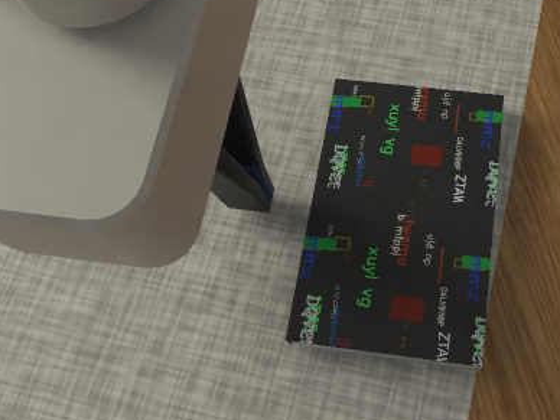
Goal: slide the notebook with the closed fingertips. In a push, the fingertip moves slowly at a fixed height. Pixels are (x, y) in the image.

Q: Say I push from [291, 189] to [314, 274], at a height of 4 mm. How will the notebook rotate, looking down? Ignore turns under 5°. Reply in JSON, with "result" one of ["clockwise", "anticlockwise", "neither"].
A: {"result": "anticlockwise"}
